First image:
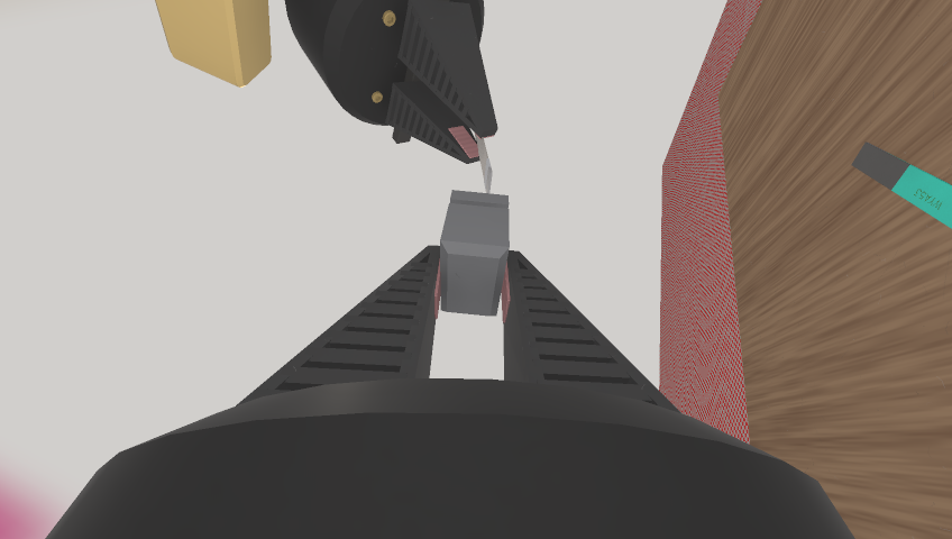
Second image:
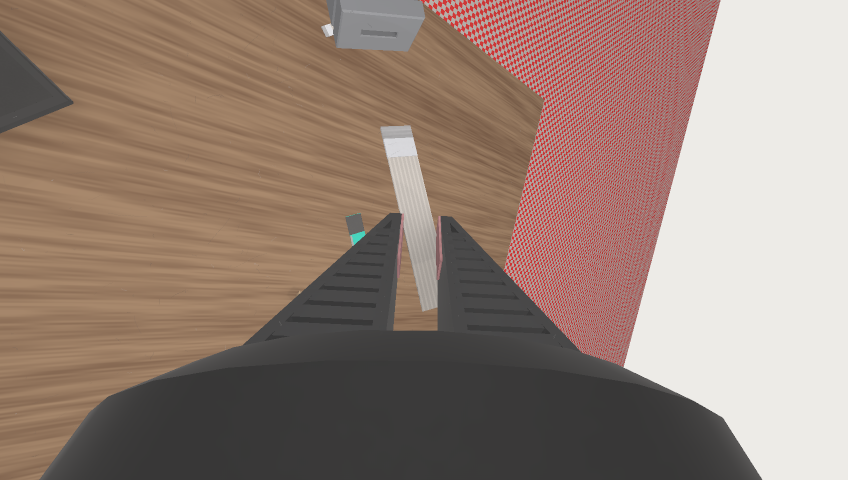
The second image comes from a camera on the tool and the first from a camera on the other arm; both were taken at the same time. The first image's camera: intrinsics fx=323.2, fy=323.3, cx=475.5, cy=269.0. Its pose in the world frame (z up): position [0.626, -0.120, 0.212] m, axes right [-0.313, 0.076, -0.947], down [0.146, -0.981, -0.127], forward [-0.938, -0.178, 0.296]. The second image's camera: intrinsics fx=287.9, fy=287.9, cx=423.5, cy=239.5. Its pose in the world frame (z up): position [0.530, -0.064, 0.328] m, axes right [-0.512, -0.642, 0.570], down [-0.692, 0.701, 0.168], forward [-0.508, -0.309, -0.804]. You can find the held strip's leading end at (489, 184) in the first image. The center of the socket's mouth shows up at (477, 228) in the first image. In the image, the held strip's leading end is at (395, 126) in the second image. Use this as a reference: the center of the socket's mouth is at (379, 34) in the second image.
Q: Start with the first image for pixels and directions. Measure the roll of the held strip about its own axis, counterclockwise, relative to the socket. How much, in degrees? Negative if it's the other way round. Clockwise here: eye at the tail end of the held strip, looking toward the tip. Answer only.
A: 1
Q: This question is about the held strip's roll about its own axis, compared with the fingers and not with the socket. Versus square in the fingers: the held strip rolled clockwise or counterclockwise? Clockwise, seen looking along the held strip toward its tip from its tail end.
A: Clockwise
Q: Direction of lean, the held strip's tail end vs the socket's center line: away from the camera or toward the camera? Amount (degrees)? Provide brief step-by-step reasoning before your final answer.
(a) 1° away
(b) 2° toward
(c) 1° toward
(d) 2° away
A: Tip at (489, 184)
30 mm back along its center line: (481, 146)
If it were straight, that would be at (492, 149)
The difference has a component of 2.2 px toward the camera
At about 2.36 px/mm, that's 2.2 / 2.36 = 0.9 mm
Its tail end leans asin(0.9 / 30) = 2° that way, so its tip points away from the camera
=> b
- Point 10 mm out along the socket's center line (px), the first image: (479, 209)
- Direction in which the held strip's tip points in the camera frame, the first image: [0.09, 0.71, -0.70]
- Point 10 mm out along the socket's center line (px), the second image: (386, 68)
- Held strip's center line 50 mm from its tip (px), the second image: (432, 285)
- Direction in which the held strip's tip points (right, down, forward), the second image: [-0.23, -0.97, 0.11]
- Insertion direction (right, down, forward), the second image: [-0.20, -0.98, -0.05]
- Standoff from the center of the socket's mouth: 26.4 mm
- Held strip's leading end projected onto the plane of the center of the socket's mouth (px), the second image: (377, 40)
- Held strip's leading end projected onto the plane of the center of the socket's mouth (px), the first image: (486, 229)
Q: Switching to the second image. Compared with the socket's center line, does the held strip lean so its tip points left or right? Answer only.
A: Left
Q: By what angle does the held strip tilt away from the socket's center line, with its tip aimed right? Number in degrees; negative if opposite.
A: -2
